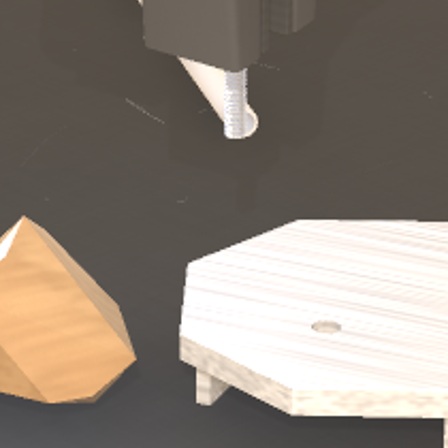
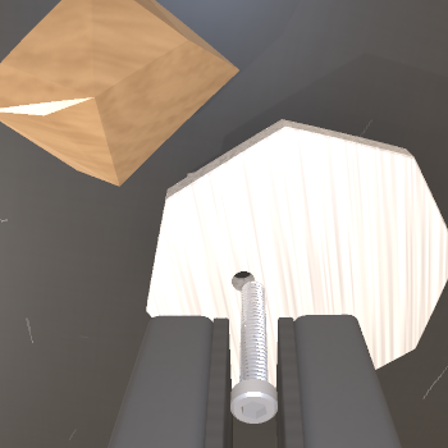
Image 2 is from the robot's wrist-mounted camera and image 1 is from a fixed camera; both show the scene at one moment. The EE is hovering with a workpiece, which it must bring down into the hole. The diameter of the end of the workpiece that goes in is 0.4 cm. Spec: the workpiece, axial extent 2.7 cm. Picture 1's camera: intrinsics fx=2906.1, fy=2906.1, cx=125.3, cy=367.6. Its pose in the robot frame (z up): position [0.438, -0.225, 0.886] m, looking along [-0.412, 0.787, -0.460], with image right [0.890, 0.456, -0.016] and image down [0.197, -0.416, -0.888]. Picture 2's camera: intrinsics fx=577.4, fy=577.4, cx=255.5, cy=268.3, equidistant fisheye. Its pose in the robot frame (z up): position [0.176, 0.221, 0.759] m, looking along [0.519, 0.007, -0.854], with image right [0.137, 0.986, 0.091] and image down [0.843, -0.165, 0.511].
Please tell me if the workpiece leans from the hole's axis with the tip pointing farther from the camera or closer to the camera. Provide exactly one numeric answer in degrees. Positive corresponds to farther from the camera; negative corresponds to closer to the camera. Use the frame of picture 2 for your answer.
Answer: -3

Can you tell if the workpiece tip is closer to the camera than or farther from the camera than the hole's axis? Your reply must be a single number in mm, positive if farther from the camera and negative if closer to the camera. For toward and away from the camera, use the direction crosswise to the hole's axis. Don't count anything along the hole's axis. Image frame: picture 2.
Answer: -19.7

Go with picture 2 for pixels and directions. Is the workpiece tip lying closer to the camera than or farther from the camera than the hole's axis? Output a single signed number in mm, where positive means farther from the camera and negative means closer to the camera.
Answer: -19.7

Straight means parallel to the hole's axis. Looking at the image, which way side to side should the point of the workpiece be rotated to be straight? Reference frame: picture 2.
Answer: Left

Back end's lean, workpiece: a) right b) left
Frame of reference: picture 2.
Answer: b
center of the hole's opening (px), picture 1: (326, 327)
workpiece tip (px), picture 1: (235, 134)
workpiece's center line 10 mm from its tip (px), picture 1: (235, 85)
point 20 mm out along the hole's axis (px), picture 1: (328, 228)
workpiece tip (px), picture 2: (253, 290)
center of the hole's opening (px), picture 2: (243, 281)
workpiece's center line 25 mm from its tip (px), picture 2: (254, 401)
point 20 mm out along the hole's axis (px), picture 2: (250, 333)
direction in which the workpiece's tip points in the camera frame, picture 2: [-0.01, -0.56, 0.83]
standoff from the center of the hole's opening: 34.2 mm
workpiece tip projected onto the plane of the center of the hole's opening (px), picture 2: (239, 204)
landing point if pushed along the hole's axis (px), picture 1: (234, 302)

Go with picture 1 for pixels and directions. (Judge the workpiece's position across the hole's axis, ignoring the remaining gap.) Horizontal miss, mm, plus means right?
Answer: -17.1 mm
